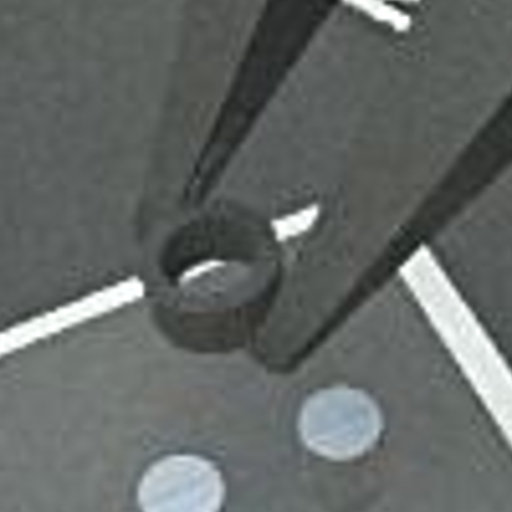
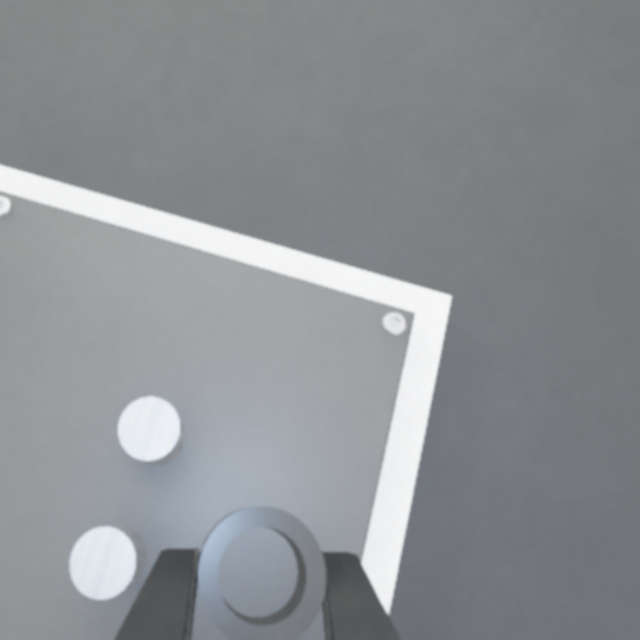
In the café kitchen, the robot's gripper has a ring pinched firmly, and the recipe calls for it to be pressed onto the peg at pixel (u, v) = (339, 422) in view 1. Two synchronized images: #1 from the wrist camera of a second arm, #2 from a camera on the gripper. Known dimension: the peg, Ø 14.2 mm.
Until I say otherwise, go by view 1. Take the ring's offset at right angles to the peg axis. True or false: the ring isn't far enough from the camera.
False
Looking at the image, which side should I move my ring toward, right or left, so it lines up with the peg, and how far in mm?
Right, 17.7 mm
